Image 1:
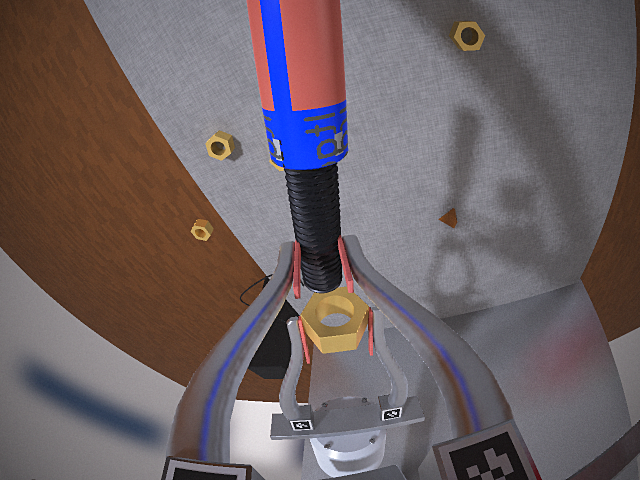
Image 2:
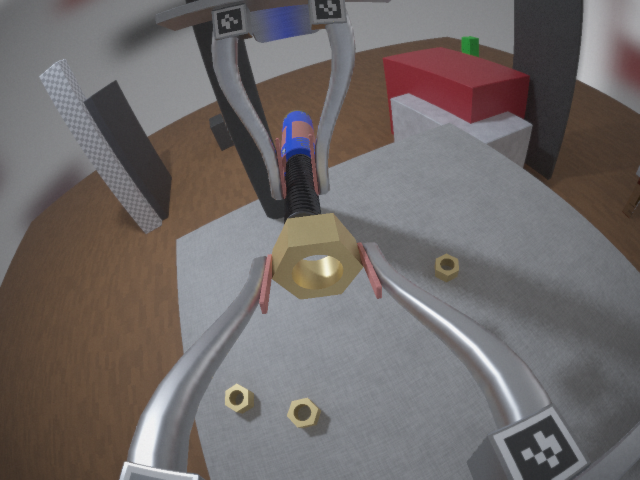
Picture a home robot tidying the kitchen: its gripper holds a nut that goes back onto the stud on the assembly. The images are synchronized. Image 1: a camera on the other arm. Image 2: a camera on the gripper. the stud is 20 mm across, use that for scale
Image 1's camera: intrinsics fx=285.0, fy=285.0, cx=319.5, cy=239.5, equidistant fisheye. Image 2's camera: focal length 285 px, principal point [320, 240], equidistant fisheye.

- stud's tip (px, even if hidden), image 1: [322, 278]
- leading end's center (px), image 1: [334, 310]
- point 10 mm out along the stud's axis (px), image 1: [324, 291]
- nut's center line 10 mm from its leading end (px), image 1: [335, 320]
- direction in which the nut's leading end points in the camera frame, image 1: [-0.10, -0.77, -0.63]
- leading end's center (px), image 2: [313, 244]
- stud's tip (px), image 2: [303, 227]
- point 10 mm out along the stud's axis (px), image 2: [304, 241]
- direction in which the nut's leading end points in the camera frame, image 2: [-0.10, -0.67, 0.74]
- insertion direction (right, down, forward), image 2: [-0.08, -0.68, 0.73]
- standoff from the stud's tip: 19.3 mm
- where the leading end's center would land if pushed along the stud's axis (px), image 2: [311, 216]
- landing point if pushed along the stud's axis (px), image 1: [333, 287]

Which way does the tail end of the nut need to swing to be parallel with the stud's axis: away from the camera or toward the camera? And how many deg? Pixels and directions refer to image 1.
1° away

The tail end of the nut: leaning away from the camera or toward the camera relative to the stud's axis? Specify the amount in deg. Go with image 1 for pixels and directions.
1° toward

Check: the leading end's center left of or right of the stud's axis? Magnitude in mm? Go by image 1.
4.6 mm right

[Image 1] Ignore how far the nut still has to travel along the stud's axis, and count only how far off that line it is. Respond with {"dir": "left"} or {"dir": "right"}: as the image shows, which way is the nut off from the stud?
{"dir": "right"}

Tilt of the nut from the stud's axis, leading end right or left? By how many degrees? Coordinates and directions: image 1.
1° left

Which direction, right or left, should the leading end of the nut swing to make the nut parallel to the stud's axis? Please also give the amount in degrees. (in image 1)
1° right

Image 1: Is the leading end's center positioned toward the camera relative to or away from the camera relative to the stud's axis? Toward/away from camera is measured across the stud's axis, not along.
toward

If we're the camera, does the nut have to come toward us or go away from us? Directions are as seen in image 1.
away from us
